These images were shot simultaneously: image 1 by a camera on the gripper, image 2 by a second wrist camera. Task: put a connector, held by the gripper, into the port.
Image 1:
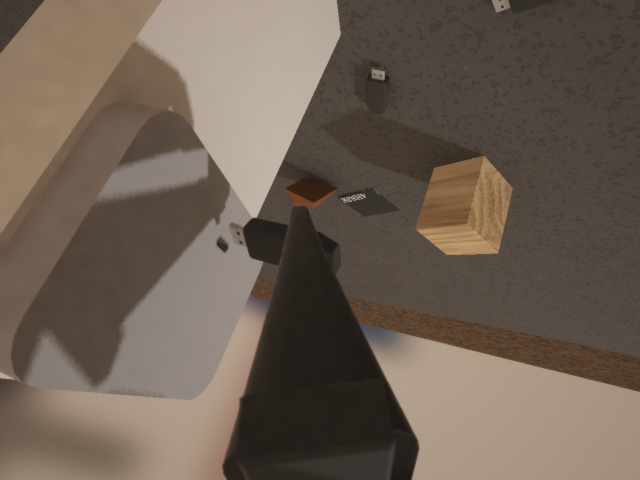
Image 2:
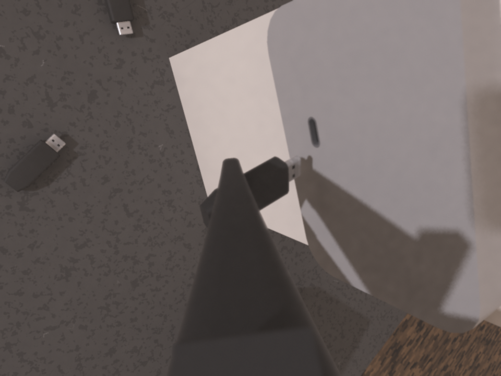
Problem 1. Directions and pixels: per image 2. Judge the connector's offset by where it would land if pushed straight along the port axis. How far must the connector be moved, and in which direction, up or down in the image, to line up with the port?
8 mm up
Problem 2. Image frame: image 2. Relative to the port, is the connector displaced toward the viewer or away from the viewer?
Away from the viewer
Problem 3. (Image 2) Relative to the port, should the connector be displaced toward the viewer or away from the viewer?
Toward the viewer
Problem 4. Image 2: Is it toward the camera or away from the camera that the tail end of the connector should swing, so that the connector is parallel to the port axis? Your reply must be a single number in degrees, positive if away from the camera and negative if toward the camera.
-2
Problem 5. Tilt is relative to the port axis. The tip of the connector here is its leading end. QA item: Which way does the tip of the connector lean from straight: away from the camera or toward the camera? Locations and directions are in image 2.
The tip leans 2° toward the camera.
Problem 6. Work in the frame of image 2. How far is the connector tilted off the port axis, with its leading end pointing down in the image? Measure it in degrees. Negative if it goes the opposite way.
-8
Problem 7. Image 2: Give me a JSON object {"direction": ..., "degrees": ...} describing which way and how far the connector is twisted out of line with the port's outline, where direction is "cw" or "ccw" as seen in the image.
{"direction": "cw", "degrees": 26}
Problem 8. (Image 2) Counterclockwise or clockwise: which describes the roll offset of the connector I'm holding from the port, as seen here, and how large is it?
Clockwise, 26°.
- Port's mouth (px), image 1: (222, 244)
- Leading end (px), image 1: (233, 233)
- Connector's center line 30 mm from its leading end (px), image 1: (318, 254)
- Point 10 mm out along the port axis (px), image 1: (248, 253)
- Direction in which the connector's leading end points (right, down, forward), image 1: [-0.90, -0.21, 0.39]
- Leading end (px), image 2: (298, 165)
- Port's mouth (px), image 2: (313, 132)
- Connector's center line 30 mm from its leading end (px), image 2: (222, 209)
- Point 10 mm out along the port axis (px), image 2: (289, 141)
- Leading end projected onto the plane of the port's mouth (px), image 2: (314, 158)
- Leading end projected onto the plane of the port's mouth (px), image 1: (215, 227)
